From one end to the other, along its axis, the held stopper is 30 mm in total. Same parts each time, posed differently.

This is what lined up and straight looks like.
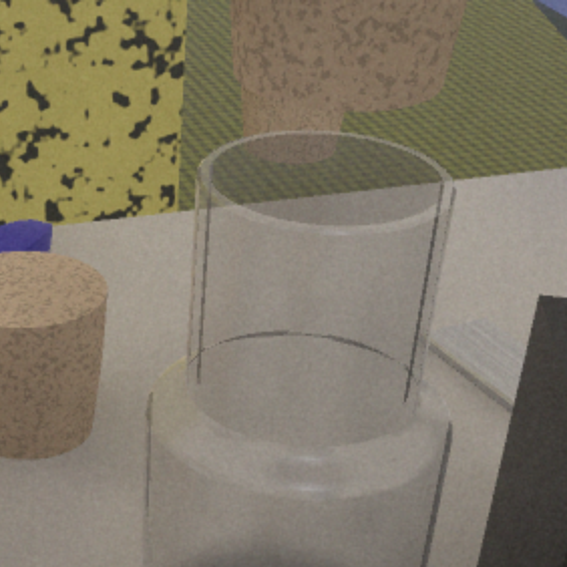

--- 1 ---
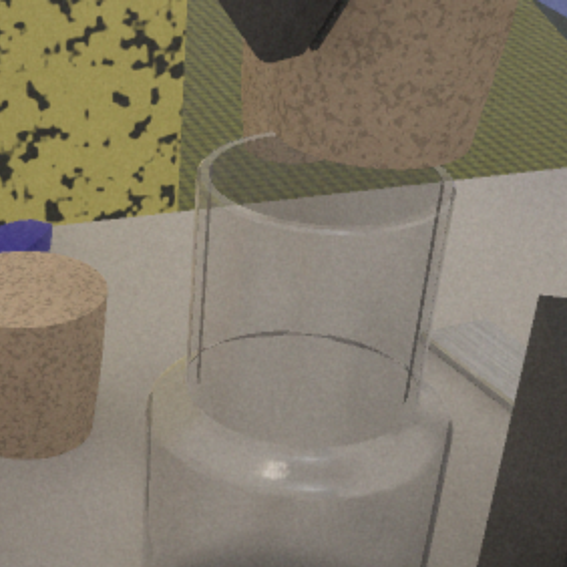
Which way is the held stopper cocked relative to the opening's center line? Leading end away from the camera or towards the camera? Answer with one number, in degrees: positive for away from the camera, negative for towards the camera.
-1
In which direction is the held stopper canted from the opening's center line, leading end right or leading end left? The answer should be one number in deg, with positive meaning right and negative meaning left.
-2
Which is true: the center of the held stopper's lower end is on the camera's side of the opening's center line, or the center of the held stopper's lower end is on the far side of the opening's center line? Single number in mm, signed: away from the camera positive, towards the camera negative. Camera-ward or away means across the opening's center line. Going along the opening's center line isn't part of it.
+5
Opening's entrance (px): [325, 176]
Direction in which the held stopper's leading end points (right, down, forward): [-0.05, 0.78, 0.62]
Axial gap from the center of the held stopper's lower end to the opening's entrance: 4 mm

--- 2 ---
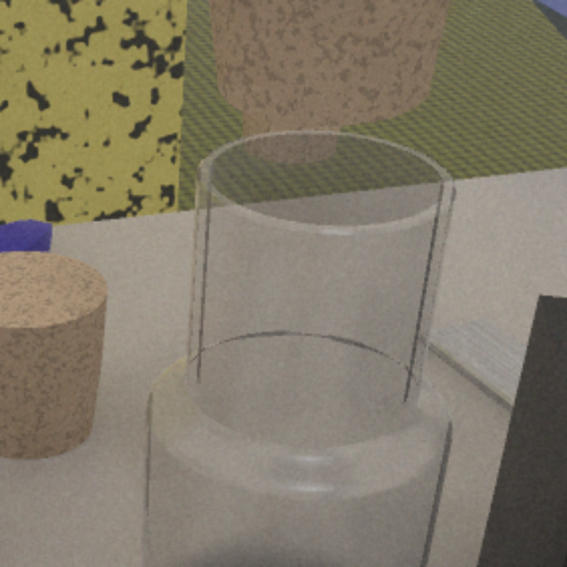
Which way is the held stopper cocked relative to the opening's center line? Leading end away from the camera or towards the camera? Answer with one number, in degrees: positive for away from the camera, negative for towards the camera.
+2
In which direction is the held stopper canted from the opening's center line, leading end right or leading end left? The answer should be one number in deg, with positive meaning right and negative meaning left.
+3
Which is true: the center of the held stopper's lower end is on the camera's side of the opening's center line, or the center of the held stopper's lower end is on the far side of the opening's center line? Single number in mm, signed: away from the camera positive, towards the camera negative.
-2
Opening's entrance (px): [325, 176]
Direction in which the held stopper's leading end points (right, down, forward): [0.04, 0.75, 0.66]
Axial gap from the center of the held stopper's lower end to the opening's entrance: 12 mm

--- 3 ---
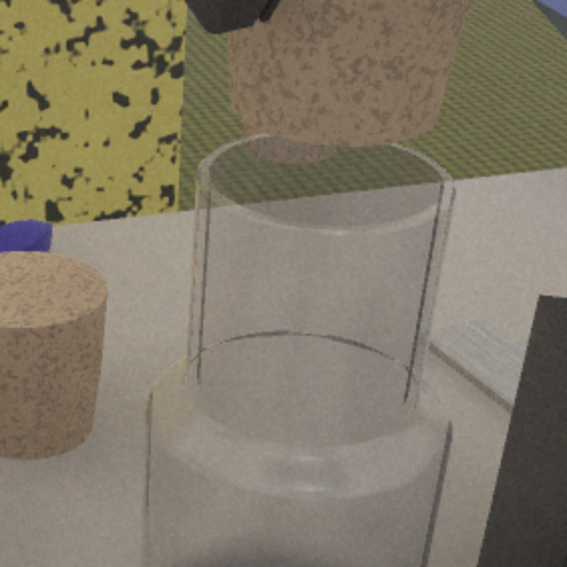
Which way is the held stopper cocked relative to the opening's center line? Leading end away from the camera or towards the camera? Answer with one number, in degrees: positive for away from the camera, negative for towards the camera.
0
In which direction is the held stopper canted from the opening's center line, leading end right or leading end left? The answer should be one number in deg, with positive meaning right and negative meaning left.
0
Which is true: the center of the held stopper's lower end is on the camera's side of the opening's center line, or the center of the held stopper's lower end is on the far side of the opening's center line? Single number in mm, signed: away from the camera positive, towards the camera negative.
0
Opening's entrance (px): [325, 176]
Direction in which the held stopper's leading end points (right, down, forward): [-0.02, 0.77, 0.63]
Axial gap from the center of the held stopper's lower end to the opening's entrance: 9 mm

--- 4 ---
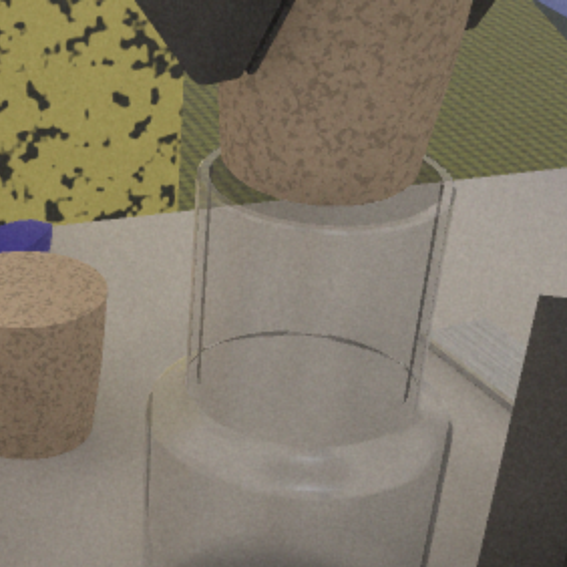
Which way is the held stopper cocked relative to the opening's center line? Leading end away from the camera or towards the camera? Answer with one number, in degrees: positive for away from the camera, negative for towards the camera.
+6
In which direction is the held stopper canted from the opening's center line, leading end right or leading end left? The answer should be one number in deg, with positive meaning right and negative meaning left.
-2
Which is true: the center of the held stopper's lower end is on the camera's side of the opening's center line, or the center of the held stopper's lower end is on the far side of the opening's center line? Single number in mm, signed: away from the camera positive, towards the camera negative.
+2
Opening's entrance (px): [325, 176]
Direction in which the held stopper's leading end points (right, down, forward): [-0.03, 0.70, 0.71]
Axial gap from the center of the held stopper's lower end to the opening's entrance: 2 mm

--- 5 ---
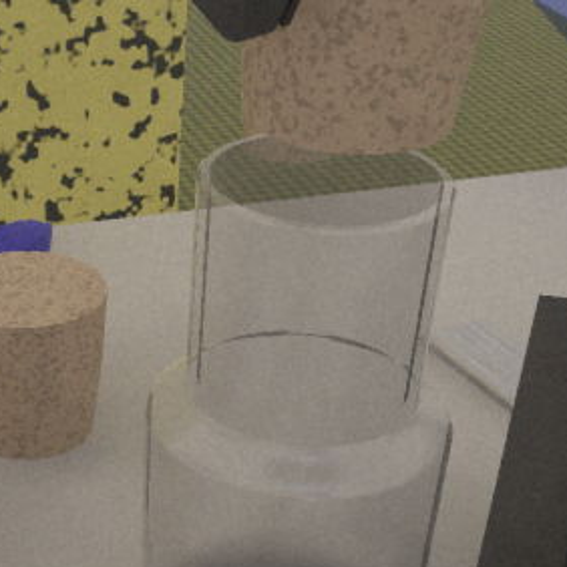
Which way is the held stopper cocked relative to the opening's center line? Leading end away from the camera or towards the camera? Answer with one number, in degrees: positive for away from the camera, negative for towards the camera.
0
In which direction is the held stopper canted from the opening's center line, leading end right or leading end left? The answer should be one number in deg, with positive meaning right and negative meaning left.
0
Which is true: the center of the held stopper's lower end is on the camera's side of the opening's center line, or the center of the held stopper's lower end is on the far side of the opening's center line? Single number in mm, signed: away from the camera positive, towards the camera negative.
-2
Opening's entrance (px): [325, 176]
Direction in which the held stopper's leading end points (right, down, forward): [-0.02, 0.77, 0.63]
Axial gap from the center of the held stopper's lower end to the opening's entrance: 9 mm

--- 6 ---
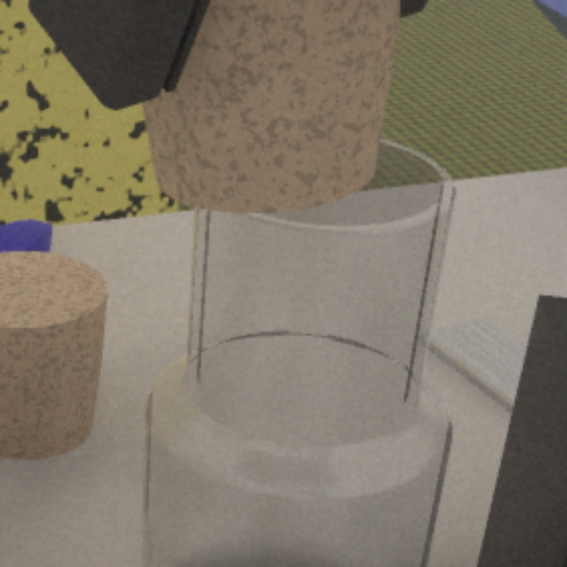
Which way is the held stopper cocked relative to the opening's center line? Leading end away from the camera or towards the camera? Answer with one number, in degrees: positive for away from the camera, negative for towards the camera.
-1
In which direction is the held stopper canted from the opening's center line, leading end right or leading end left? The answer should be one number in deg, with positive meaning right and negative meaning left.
+5
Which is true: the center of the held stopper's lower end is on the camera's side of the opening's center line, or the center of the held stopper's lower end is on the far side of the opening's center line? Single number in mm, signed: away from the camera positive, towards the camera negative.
-15
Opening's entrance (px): [325, 176]
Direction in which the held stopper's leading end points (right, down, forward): [0.07, 0.79, 0.60]
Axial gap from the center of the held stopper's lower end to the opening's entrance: 6 mm

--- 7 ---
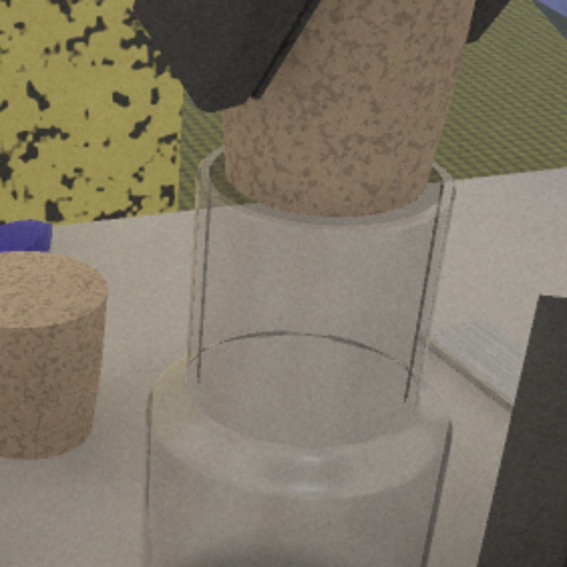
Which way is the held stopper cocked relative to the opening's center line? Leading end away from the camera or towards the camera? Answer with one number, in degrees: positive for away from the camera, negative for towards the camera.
0
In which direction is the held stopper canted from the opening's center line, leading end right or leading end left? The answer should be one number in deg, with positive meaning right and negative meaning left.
0
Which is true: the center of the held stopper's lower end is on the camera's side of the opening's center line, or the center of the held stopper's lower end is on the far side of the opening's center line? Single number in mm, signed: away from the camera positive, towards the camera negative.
0
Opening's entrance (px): [325, 176]
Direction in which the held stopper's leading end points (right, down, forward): [-0.01, 0.77, 0.64]
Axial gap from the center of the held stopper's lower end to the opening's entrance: 0 mm
